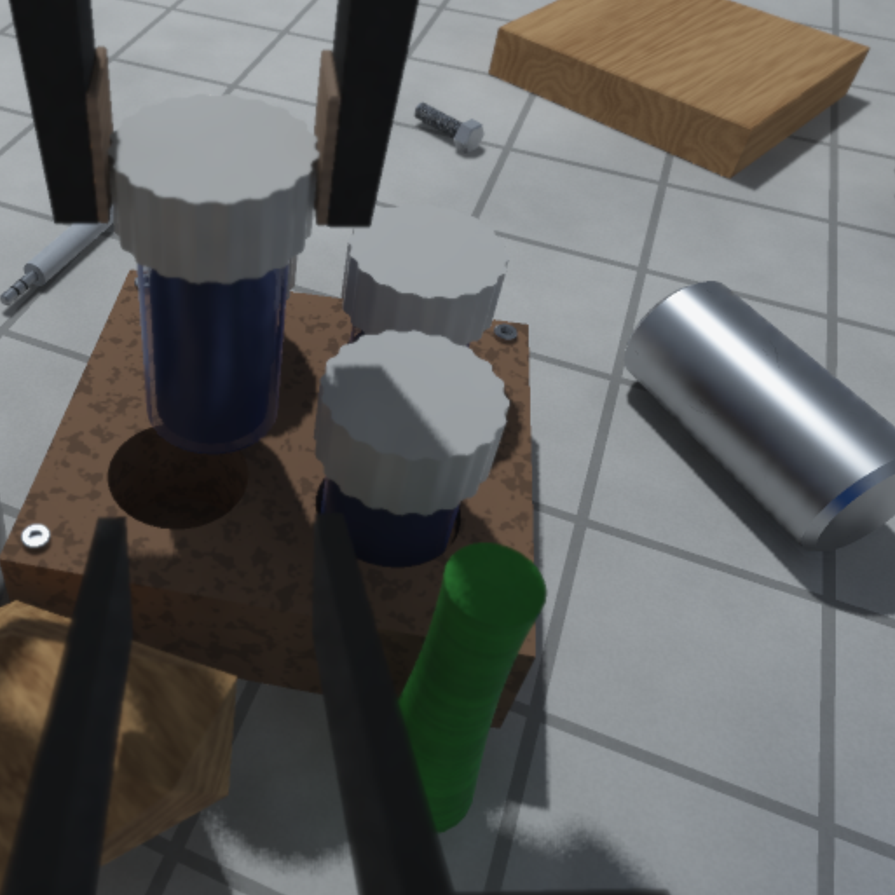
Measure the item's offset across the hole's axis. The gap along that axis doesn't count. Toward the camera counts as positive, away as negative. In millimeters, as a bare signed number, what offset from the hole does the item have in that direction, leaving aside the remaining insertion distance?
-5.6
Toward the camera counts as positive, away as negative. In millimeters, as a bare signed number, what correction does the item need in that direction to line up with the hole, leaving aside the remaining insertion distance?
5.6
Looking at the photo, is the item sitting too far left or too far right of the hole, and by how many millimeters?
Too far right, 6.9 mm
